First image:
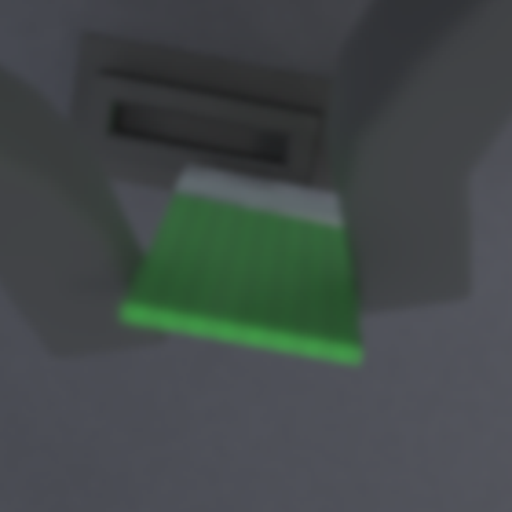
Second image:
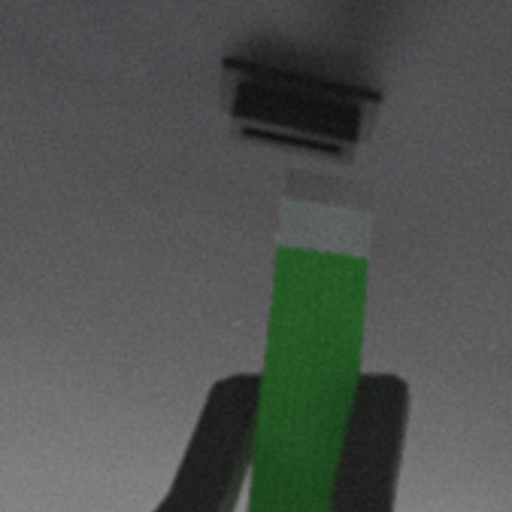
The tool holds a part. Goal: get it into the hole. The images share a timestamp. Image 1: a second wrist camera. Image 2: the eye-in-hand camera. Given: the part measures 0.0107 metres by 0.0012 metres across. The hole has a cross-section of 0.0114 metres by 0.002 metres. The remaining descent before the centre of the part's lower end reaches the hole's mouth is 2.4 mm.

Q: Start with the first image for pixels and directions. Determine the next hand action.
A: Swing the part's tail end 3 deg left, pivoting on its tip. Shift the part 5 mm left and 3 mm up in the image. Then guide it straight in.
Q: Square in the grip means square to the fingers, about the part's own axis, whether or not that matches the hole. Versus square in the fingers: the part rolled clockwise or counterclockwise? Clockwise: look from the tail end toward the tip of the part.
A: Clockwise
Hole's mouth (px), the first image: (200, 135)
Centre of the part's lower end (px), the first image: (267, 190)
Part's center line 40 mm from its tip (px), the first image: (243, 326)
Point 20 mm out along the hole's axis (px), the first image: (158, 169)
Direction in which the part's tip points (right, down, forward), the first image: [-0.04, -0.28, 0.96]
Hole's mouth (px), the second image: (293, 142)
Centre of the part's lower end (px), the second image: (330, 178)
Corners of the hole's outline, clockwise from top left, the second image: (244, 127), (342, 147), (340, 156), (243, 136)
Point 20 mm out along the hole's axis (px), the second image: (264, 293)
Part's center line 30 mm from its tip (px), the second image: (307, 417)
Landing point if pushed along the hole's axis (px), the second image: (333, 161)
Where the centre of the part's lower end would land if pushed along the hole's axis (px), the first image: (270, 186)
